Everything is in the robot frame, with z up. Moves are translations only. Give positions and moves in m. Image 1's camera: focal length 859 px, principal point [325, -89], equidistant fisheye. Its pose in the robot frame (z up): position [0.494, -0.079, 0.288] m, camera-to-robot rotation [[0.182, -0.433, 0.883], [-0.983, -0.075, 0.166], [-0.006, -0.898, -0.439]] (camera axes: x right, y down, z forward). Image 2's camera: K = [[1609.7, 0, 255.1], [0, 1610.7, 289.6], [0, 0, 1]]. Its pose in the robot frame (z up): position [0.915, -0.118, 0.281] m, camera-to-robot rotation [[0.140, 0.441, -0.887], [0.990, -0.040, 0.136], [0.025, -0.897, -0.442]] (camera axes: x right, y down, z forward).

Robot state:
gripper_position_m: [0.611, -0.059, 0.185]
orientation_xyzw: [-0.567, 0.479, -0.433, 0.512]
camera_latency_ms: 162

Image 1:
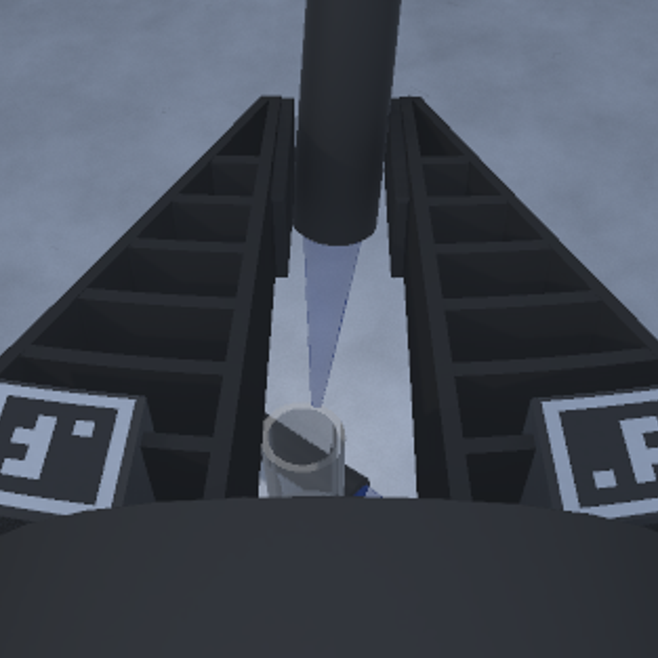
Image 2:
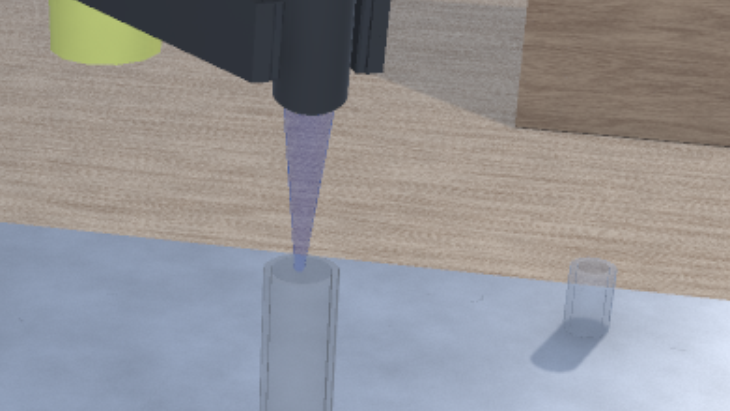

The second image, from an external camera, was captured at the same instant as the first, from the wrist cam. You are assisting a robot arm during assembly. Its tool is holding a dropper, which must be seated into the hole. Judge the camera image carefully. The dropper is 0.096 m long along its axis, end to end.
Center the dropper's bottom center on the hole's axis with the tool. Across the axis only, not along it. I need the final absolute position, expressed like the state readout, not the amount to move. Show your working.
Now at [0.611, -0.059, 0.185]
Move by [-0.007, 0.002, 0.000]
x: 0.611 - 0.007 = 0.604
y: -0.059 + 0.002 = -0.057
z: 0.185 + 0.000 = 0.185
So: [0.604, -0.057, 0.185]
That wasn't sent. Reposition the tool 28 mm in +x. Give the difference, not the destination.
[0.028, 0.000, 0.000]
